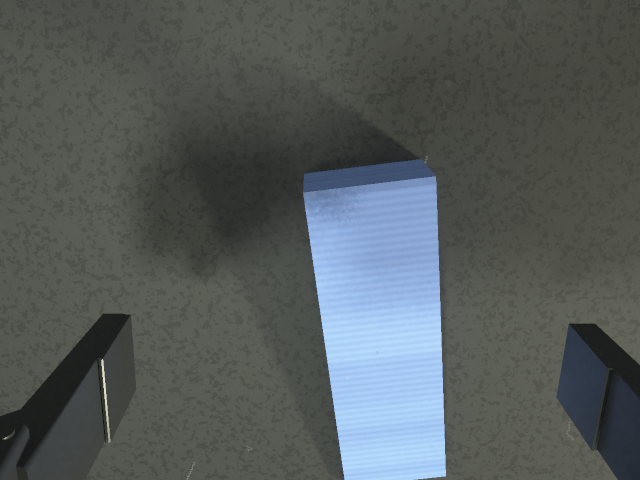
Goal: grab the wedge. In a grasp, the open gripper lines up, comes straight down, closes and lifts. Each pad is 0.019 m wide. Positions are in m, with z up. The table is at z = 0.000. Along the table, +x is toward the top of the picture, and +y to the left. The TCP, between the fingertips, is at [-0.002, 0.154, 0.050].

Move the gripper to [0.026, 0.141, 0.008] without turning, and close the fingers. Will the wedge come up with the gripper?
Yes
